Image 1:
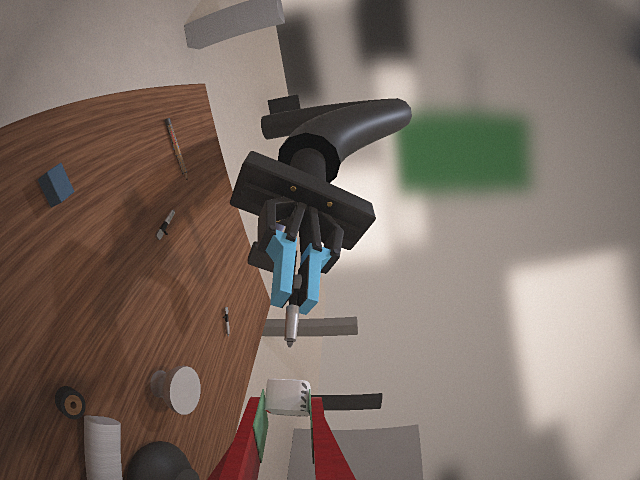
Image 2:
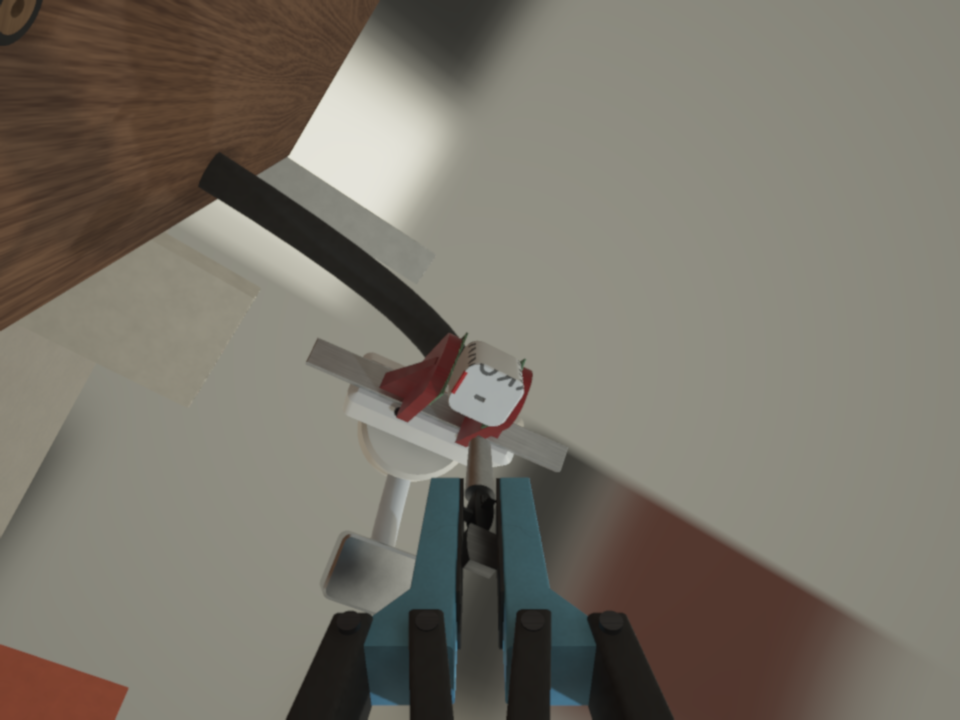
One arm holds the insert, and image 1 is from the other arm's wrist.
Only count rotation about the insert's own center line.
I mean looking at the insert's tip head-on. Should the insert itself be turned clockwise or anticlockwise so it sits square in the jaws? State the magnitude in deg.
29° clockwise
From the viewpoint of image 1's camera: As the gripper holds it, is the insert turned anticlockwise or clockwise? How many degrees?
29° anticlockwise
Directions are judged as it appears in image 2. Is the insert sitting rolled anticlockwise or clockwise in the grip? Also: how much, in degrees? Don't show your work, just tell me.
29° clockwise
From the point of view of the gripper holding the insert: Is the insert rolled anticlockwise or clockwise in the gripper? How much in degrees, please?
29° clockwise
